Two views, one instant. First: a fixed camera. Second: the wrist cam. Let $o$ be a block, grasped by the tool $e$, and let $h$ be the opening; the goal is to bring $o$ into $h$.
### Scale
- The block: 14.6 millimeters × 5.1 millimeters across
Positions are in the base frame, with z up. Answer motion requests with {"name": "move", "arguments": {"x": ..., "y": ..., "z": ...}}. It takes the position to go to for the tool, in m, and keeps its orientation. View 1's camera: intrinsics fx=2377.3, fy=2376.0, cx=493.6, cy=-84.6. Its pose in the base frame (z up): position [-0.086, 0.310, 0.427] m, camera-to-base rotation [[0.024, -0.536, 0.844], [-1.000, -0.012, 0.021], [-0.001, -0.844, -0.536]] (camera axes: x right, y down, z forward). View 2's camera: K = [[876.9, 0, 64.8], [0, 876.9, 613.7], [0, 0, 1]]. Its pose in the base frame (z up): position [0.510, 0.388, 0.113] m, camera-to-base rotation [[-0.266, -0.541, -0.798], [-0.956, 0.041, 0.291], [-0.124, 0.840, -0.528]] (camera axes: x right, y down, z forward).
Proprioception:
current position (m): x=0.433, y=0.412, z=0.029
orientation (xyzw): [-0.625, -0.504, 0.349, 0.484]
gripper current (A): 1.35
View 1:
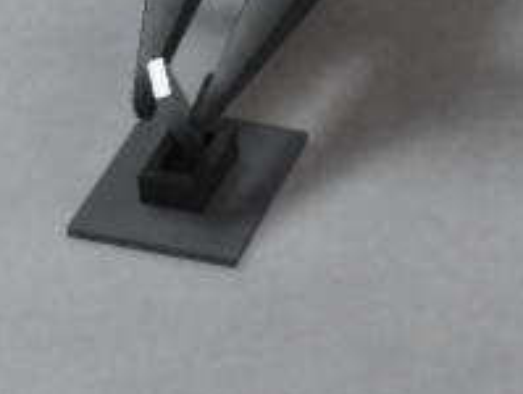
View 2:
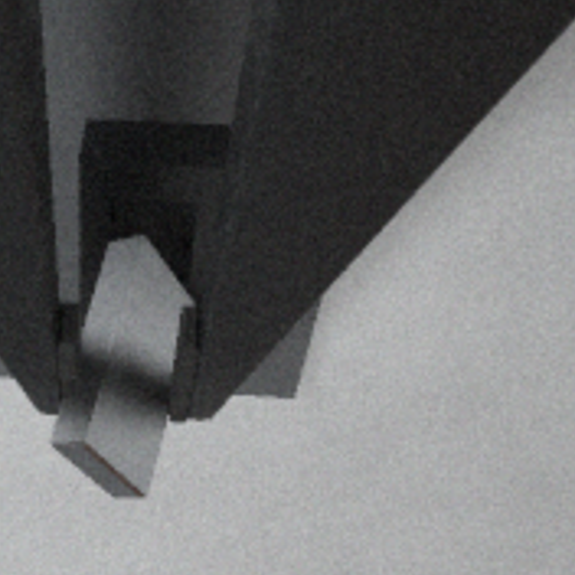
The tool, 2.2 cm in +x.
{"name": "move", "arguments": {"x": 0.455, "y": 0.412, "z": 0.029}}
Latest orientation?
[-0.625, -0.504, 0.349, 0.484]
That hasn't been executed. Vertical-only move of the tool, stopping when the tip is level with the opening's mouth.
{"name": "move", "arguments": {"x": 0.433, "y": 0.412, "z": 0.026}}
